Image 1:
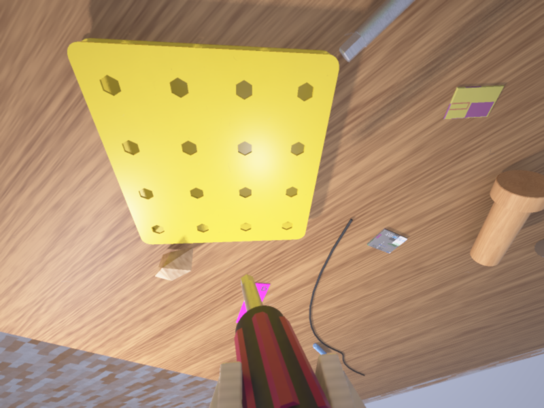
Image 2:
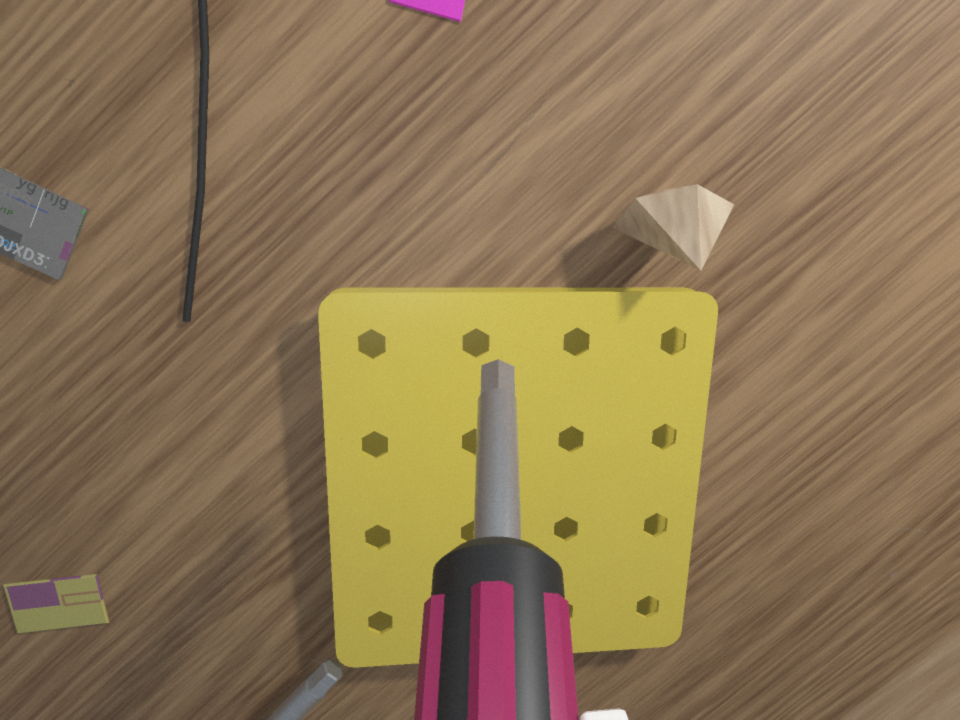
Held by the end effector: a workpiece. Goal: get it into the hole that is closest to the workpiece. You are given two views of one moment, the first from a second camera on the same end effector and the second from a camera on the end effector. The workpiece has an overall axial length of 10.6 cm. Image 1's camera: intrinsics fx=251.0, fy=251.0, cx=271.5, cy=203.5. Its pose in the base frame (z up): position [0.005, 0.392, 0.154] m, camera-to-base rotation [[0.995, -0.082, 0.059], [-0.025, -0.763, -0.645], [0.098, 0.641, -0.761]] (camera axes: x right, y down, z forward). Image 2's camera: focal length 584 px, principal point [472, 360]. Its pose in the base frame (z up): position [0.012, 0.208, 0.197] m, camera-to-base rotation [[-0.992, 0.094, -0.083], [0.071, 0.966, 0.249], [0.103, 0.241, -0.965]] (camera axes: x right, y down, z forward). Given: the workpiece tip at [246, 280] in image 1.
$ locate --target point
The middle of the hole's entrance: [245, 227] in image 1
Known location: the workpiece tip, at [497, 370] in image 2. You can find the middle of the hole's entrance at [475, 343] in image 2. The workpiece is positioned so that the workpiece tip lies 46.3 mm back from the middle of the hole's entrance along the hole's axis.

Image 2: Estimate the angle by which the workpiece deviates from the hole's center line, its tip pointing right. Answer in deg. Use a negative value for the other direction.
+7

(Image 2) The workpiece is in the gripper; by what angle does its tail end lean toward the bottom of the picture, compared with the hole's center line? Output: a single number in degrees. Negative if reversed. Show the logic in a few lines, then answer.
Tip at [497, 370]
50 mm back along its center line: [497, 564]
If it were straight, that would be at [541, 449]
The difference has a component of 134.6 px toward the bottom of the picture
At about 5.2 px/mm, that's 134.6 / 5.2 = 25.9 mm
Its tail end leans asin(25.9 / 50) = 31° that way, so its tip points toward the top of the picture
=> +31

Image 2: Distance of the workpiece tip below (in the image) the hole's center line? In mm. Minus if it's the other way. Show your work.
Tip at [497, 370], hole at [475, 343]
Gap along the axis ≈ 46.3 mm
Pushed straight in, it lands at [476, 333]
Its miss has a component of 9.5 px toward the top of the picture
Scale that way ≈ 3.03 px/mm
Offset = 9.5 / 3.03 = 3.1 mm
=> -3.1
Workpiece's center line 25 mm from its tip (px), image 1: [252, 299]
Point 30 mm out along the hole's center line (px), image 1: [246, 257]
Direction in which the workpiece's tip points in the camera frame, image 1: [-0.22, -0.14, 0.96]
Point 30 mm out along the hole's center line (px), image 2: [487, 366]
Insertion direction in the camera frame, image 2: [-0.10, -0.24, 0.96]
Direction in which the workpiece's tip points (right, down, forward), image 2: [0.03, -0.71, 0.70]
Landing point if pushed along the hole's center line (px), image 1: [245, 229]

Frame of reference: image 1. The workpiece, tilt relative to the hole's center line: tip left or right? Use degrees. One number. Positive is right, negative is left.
-7

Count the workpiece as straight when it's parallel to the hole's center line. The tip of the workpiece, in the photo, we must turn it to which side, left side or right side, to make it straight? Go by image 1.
right
